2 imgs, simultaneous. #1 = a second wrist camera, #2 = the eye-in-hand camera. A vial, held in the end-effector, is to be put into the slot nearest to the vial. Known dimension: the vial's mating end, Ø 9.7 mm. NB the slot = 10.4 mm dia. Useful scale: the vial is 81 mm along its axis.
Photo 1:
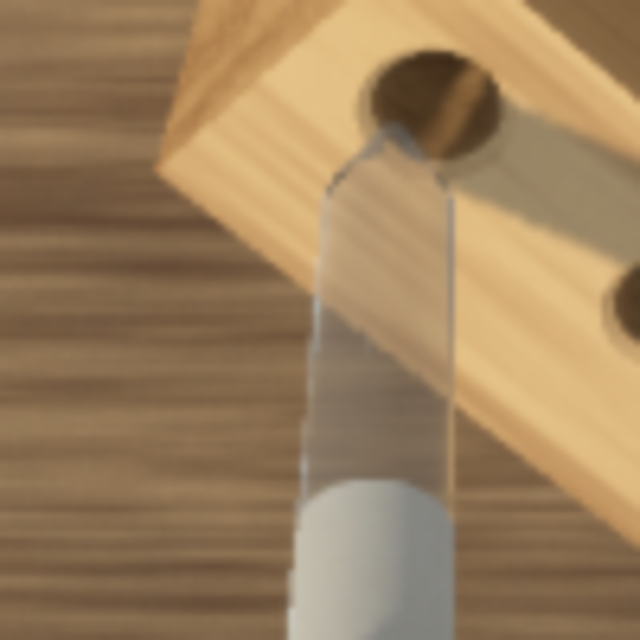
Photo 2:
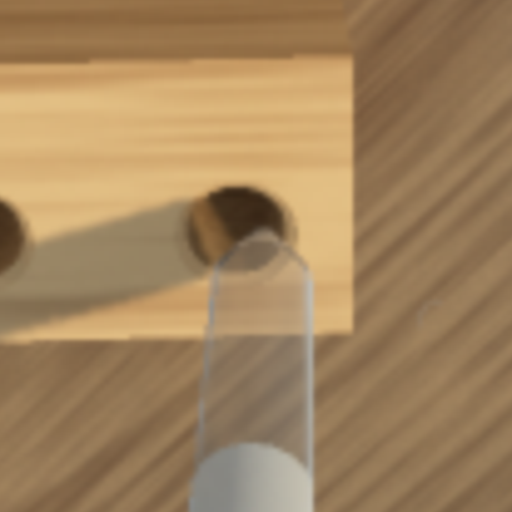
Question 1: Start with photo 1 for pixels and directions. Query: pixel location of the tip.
(391, 135)
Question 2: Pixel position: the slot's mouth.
(436, 114)
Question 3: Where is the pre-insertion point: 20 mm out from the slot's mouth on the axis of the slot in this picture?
(422, 277)
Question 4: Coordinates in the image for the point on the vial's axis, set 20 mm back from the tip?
(384, 314)
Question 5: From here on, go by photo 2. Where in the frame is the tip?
(264, 238)
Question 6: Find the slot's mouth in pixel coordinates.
(236, 236)
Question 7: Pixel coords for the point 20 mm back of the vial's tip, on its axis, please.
(258, 351)
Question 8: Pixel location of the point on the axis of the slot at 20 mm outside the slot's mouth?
(240, 345)
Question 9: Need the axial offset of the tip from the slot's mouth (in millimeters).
3.9 mm
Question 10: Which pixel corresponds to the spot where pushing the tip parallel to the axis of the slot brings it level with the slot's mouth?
(262, 219)
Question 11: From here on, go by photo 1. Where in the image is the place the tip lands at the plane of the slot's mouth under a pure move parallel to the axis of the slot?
(394, 107)
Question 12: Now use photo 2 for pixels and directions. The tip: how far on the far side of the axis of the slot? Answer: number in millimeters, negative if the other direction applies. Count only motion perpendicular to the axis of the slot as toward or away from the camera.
-1.8
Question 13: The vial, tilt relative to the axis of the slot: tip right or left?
Right
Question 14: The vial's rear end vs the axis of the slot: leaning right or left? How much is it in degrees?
Left, 3 deg
